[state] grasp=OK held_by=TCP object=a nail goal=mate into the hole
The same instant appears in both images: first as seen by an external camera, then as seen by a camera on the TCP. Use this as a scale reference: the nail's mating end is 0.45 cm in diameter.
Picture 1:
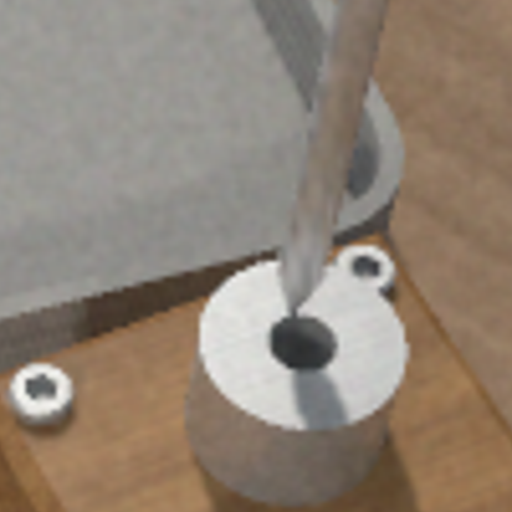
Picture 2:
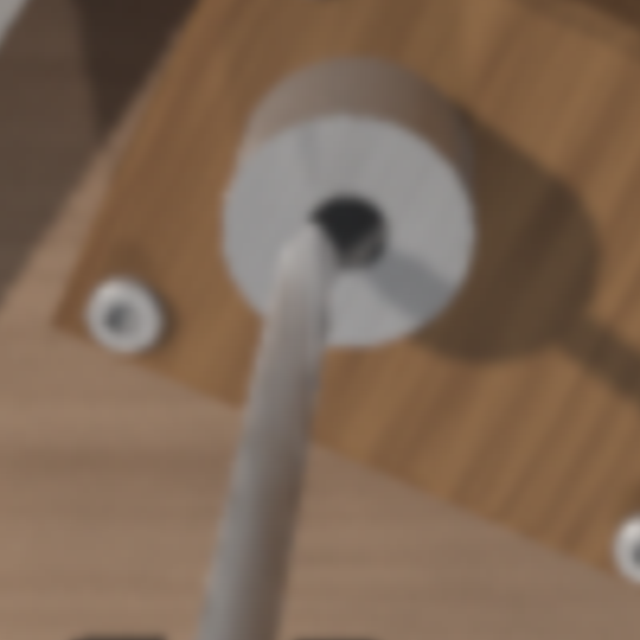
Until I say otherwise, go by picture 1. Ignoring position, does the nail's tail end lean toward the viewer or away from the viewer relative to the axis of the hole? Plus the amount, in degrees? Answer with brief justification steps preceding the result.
If it were straight, the nail would be seen about 36° from end-on
It's seen about 36° from end-on
Its tail end leans 36 - 36 = 0°
=> 0°
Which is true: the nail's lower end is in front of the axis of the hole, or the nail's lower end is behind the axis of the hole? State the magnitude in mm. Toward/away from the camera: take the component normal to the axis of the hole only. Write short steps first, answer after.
Picture 1: tip at (291, 313), hole at (302, 343)
Picture 2: tip at (316, 227), hole at (347, 233)
Let g be the gap along the axis, d the offset away from picture 1's camera, and s the offset to the right in picture 1
s ≈ -1.7 mm
In picture 1 it looks 2.5 mm out along the axis: 0.58 g + 0.82 d = 2.5
In picture 2 it looks -0.1 mm out along the axis: 0.41 g - 0.77 d - 0.49 s = -0.1
Solving: g = 1.5 mm, d = 2.0 mm
=> 2.0 mm behind
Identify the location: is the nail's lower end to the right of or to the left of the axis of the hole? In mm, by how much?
1.7 mm left
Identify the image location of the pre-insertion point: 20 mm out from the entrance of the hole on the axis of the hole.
(331, 220)
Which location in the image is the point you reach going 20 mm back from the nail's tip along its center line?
(319, 188)
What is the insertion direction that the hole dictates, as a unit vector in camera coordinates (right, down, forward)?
[0.01, 0.57, 0.82]
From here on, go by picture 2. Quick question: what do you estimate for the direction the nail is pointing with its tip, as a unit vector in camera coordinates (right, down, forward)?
[-0.01, -0.29, 0.96]
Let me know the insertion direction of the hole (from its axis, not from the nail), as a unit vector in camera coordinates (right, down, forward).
[-0.01, -0.29, 0.96]
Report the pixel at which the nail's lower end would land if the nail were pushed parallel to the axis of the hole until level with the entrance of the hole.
(317, 219)
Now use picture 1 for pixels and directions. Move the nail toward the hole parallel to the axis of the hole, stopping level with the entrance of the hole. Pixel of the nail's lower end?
(289, 322)
